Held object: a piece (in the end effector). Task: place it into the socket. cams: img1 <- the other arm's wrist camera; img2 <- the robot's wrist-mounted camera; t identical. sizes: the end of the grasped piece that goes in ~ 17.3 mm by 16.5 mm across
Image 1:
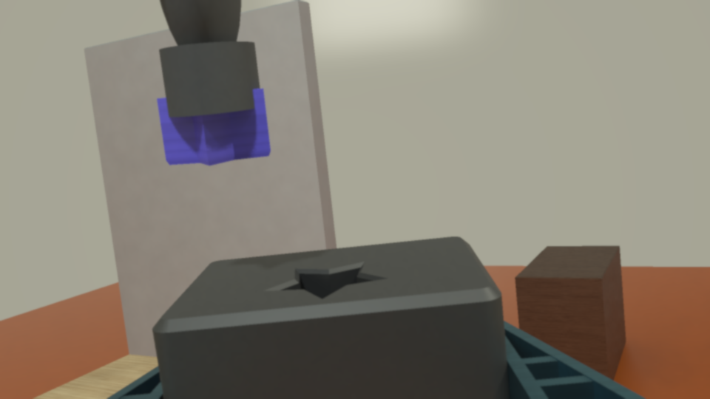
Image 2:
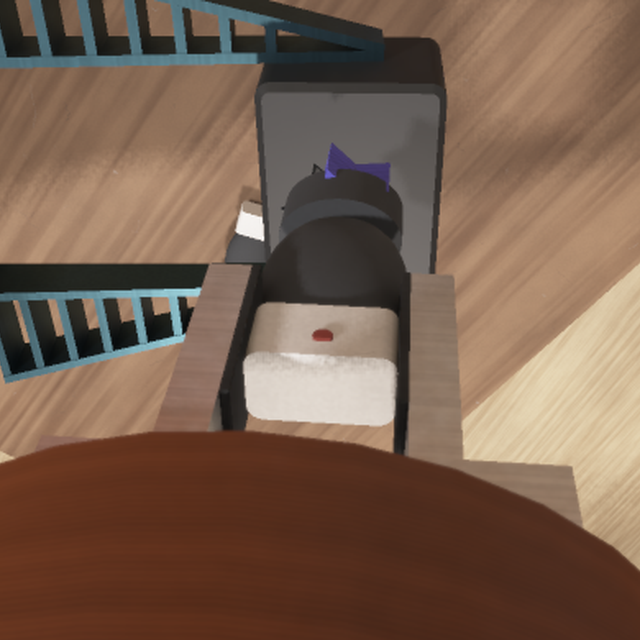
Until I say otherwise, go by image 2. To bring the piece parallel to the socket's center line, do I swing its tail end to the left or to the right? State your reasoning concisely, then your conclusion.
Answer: Tip at [347, 187]
50 mm back along its center line: [324, 361]
If it were straight, that would be at [334, 356]
The difference has a component of 10.3 px to the left
At about 7.47 px/mm, that's 10.3 / 7.47 = 1.4 mm
Its tail end leans asin(1.4 / 50) = 2° that way, so its tip points to the right
=> Right

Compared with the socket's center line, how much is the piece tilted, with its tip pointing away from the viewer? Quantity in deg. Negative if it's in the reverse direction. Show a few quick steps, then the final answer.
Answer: If it were straight, the piece would be seen about 26° from end-on
It's seen about 27° from end-on
Its tail end leans 27 - 26 = 1° away from the viewer, so its tip points toward the viewer
=> -1

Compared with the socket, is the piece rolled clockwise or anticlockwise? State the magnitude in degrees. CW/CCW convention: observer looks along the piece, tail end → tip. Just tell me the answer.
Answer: 1 degree clockwise

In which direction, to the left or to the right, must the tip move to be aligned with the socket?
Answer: Left

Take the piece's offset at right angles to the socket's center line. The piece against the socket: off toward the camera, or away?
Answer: toward the camera
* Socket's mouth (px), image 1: [326, 278]
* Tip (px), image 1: [222, 158]
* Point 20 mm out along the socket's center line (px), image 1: [312, 158]
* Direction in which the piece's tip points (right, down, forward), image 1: [0.09, 0.98, 0.19]
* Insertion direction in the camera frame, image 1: [0.11, 0.98, 0.16]
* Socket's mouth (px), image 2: [331, 209]
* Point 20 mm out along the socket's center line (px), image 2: [326, 258]
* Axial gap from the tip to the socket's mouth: 21.3 mm
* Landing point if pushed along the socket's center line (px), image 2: [350, 138]
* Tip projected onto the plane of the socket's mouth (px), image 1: [240, 281]
